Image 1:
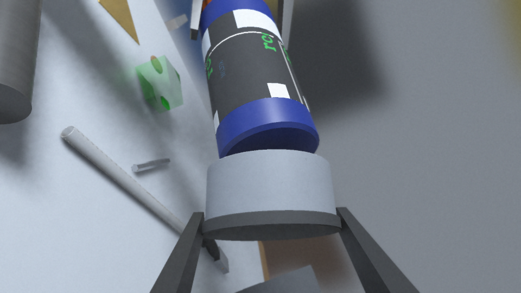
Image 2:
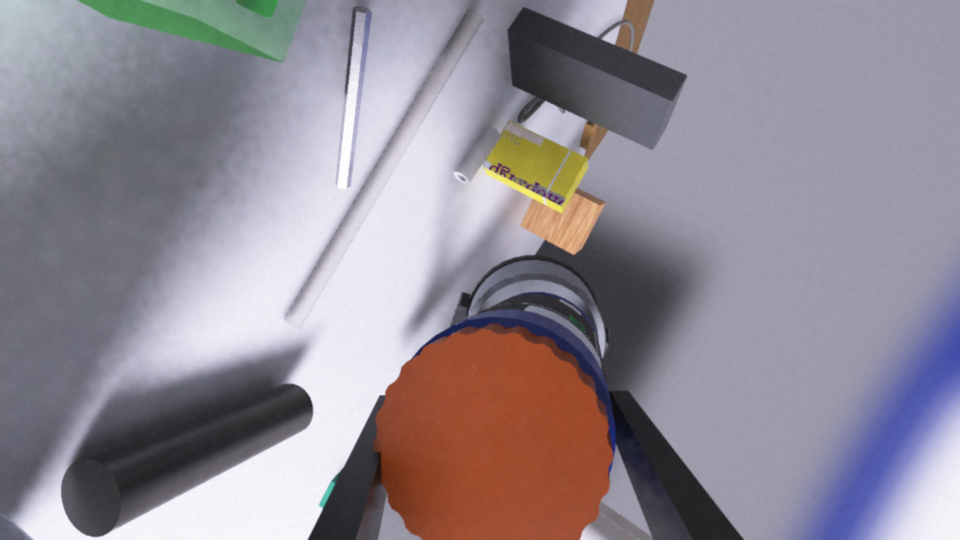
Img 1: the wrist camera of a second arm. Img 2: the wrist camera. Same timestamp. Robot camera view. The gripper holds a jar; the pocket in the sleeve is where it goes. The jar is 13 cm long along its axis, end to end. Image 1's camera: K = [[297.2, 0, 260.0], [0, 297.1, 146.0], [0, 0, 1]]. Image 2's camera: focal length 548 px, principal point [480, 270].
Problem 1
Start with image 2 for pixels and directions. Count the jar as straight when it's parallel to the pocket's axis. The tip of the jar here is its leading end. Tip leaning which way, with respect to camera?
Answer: Away from the camera.

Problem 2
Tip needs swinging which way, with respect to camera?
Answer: Toward the camera.

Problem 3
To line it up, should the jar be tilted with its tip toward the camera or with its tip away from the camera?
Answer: Tilt it 13.2° with its tip toward the camera.

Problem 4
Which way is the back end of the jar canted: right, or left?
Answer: It's canted left.

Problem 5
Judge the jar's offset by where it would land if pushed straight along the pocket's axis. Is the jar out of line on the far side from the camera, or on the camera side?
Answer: On the far side from the camera, 2.6 mm.

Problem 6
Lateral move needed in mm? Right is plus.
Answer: -0.9 mm

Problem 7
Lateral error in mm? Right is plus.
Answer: 0.9 mm

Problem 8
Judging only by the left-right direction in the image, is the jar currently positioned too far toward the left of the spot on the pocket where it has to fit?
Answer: No
